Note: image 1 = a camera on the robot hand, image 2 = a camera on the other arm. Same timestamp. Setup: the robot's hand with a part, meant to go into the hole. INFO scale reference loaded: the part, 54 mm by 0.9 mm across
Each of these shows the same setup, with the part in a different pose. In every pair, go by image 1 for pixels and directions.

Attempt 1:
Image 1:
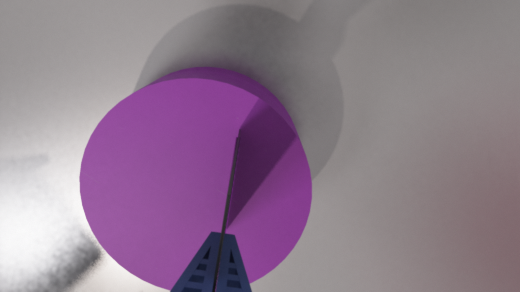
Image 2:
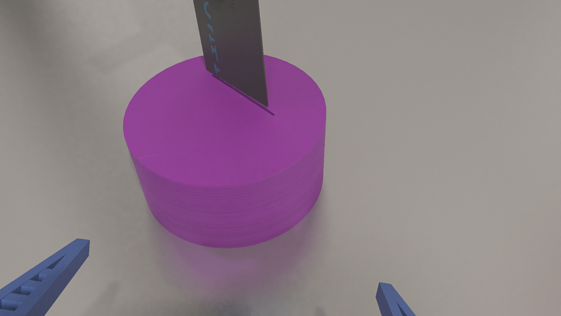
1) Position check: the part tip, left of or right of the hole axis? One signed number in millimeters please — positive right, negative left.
0
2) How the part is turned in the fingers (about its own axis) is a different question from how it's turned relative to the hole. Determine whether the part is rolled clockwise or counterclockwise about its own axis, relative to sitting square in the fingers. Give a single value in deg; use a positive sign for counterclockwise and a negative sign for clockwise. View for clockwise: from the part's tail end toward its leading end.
0.0
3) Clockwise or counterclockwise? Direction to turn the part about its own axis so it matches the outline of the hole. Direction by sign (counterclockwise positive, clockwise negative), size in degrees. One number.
0.0
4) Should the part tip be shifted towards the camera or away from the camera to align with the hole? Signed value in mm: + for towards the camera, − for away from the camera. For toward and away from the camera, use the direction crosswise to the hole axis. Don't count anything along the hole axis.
-5
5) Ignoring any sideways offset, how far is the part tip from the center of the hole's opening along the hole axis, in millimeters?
2 mm

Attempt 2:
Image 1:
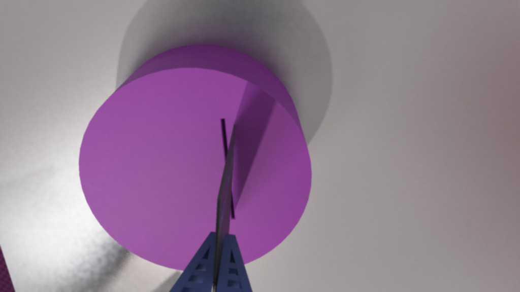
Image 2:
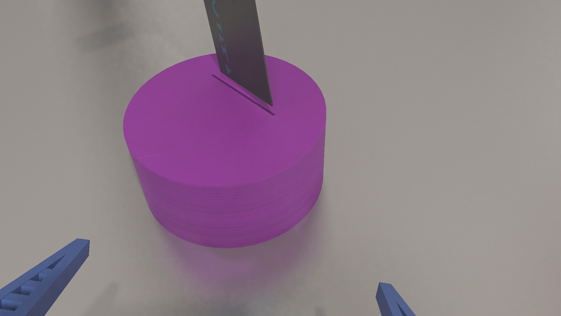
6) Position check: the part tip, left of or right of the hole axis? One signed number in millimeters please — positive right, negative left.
2
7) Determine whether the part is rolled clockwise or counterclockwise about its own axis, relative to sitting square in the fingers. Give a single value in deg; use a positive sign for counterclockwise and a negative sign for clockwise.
5.2
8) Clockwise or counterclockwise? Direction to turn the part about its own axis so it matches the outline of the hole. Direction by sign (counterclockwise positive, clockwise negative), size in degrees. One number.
7.8
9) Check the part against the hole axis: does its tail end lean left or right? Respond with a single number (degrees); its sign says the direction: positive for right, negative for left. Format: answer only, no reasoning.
-1.6
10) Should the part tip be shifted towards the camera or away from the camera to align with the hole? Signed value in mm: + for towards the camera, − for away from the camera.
2
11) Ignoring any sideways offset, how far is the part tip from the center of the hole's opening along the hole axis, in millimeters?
4 mm

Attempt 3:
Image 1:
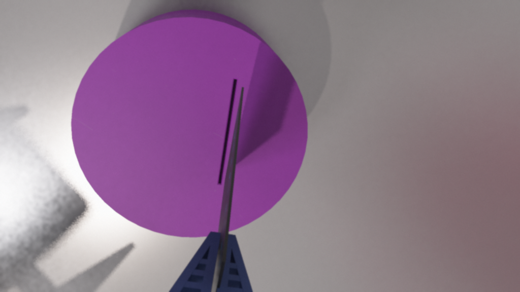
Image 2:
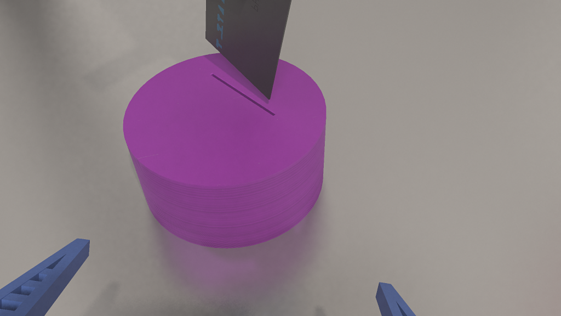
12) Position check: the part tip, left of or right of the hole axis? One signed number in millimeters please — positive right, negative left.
3
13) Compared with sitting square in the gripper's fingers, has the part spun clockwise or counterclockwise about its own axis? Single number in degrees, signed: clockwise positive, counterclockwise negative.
1.6
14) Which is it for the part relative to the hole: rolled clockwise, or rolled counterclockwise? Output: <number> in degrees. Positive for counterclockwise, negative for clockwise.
0.0
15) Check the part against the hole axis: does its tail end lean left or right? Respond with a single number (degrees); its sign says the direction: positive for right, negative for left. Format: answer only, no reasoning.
-9.0
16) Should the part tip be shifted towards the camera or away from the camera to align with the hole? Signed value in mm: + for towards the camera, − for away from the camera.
-3
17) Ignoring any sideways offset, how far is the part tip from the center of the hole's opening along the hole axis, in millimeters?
15 mm

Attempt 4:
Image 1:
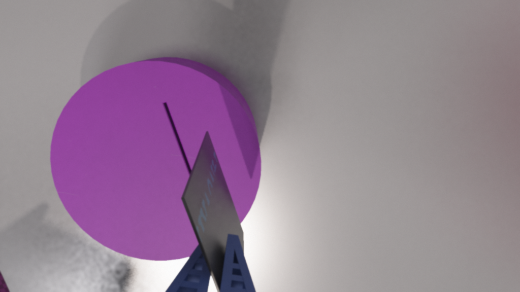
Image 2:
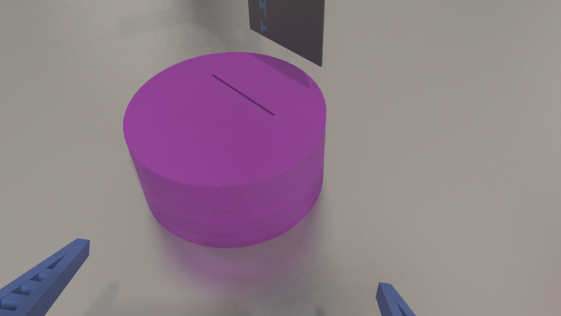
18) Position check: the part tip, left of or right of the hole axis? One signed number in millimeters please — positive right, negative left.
26
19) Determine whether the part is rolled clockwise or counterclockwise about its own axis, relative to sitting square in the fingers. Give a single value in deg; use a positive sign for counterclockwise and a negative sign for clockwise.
26.9
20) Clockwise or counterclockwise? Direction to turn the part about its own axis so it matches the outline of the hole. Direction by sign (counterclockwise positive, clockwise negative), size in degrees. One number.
-0.2
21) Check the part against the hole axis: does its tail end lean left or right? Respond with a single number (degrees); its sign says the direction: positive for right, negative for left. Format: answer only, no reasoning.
0.2
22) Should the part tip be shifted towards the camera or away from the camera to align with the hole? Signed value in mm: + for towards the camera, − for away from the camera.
1
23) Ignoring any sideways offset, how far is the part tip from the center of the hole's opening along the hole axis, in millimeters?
29 mm

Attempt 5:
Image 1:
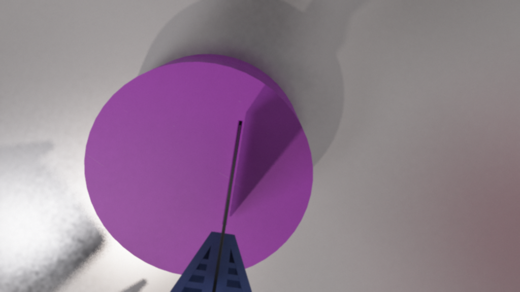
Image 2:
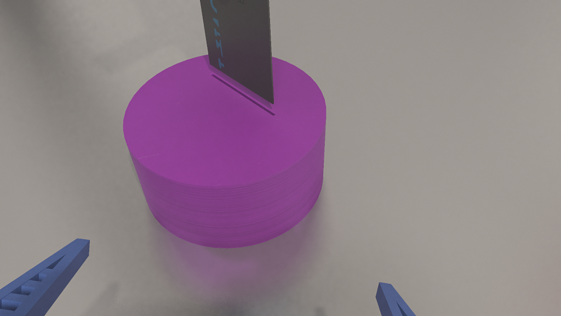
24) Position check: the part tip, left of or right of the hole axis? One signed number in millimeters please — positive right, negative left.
0
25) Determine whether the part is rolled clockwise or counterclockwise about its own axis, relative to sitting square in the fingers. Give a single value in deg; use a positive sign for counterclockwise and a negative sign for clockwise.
0.0
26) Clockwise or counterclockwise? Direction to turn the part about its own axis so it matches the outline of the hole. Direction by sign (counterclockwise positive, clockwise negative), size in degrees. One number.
0.0
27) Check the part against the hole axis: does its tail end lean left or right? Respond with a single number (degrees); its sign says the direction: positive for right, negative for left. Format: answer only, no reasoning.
0.0
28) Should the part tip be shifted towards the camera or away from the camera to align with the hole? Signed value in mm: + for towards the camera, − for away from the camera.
0
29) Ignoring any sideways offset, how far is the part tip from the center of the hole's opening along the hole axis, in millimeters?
7 mm

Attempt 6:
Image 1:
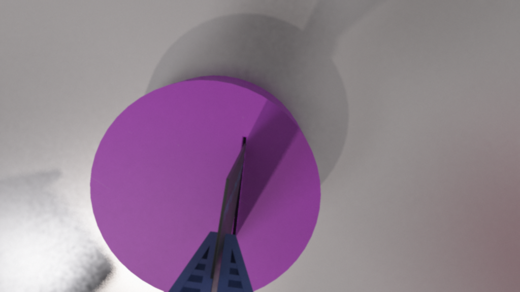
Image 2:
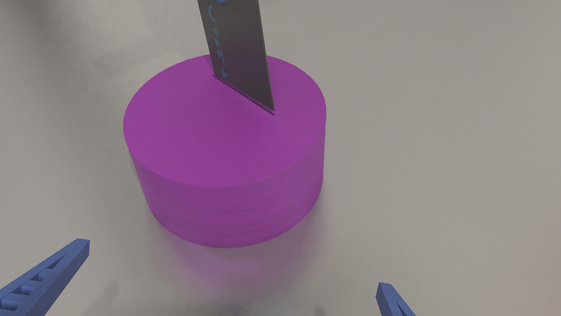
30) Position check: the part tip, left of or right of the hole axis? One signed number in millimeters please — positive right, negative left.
-1
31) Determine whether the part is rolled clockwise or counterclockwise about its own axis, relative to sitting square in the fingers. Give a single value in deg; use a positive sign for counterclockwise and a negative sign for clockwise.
-0.3
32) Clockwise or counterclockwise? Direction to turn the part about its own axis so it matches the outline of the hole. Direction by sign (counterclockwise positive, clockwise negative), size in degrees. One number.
2.8
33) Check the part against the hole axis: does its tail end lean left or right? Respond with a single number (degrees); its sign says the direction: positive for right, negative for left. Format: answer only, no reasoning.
-1.8
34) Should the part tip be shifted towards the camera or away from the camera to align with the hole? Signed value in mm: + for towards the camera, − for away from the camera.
3
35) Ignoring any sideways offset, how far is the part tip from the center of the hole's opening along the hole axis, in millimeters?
3 mm
